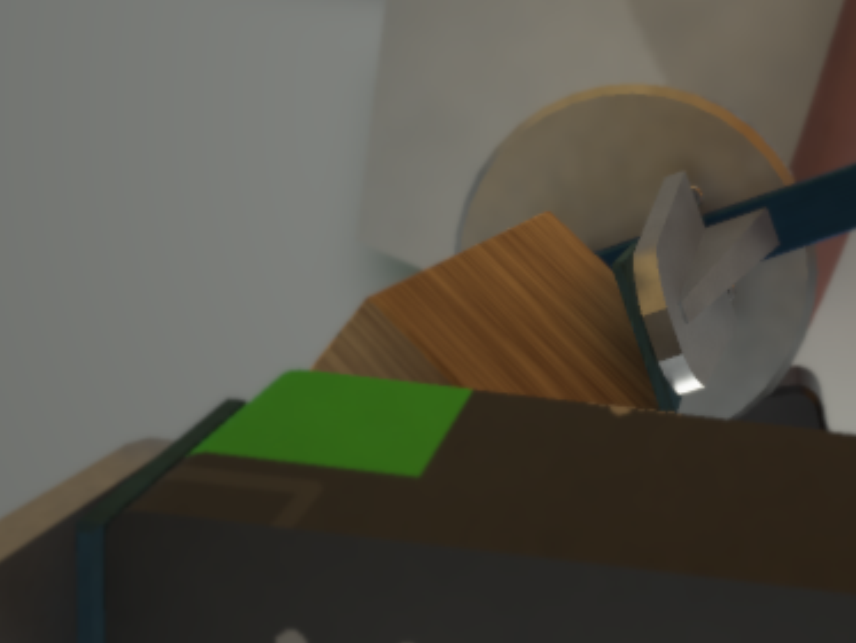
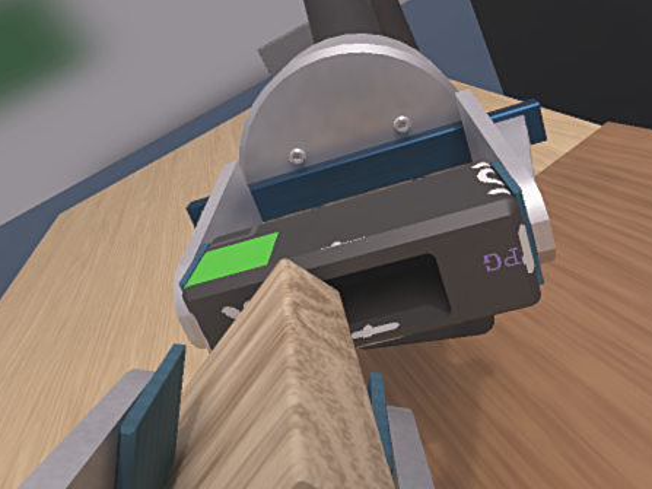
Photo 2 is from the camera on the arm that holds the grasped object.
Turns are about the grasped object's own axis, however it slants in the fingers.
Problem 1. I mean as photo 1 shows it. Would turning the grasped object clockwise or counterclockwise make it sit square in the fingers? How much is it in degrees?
29° clockwise
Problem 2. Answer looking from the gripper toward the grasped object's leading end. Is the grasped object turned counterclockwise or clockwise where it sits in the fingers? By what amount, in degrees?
29° clockwise
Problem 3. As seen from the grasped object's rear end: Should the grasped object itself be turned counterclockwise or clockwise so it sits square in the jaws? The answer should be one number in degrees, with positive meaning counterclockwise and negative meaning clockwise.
29
